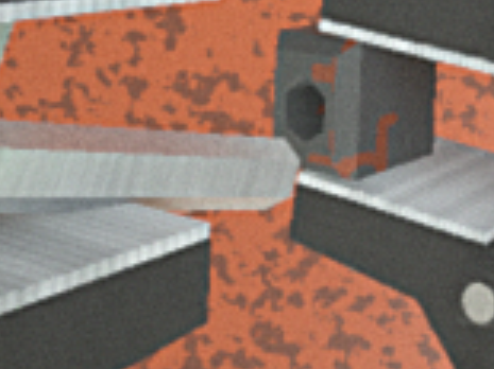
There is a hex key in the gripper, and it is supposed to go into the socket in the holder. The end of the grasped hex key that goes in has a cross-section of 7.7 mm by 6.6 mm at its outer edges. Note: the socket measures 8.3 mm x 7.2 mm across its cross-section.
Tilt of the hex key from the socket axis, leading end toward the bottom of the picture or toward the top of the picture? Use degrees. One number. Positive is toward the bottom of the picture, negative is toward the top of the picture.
+15
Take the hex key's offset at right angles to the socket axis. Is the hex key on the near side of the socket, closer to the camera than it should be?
Yes
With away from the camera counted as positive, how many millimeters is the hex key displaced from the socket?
-8.9 mm
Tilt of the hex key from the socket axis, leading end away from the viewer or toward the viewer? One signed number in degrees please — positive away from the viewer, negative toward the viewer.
+6
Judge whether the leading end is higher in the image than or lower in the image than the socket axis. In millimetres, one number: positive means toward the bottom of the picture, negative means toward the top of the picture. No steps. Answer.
+6.5
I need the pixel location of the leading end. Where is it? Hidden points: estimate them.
[278, 173]
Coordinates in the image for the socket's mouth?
[303, 110]
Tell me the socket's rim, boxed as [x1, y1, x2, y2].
[283, 79, 323, 141]
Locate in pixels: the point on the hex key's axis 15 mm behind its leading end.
[153, 170]
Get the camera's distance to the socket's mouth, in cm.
13.3 cm
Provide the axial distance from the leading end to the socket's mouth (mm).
12.0
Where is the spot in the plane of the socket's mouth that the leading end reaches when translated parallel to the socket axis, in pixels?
[361, 147]
